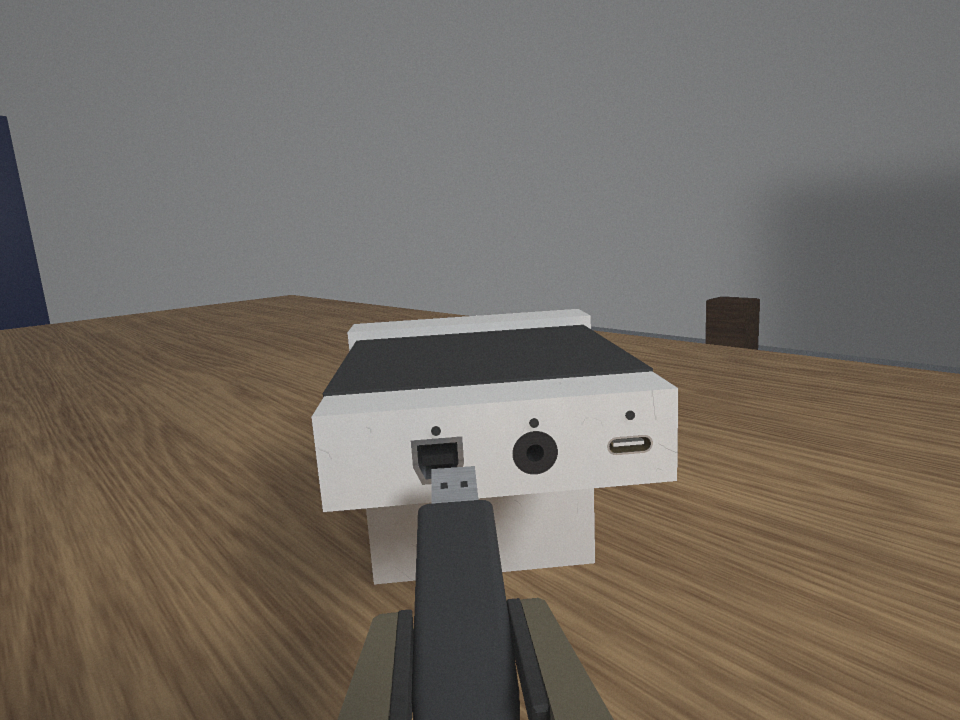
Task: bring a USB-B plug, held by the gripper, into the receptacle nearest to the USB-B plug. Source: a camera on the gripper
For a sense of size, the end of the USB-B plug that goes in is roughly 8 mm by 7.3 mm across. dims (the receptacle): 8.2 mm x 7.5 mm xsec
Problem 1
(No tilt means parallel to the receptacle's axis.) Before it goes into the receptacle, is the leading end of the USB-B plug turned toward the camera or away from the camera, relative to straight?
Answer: toward

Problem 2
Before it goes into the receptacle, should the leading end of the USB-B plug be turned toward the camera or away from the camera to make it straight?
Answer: away

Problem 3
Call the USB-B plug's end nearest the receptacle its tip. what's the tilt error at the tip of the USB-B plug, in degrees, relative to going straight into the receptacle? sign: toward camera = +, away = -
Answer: +12°

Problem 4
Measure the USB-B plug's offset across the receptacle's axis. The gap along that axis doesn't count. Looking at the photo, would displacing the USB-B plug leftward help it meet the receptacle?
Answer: Yes

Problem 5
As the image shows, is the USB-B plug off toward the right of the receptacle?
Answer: Yes

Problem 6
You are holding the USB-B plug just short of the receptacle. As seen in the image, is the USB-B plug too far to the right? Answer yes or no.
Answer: Yes
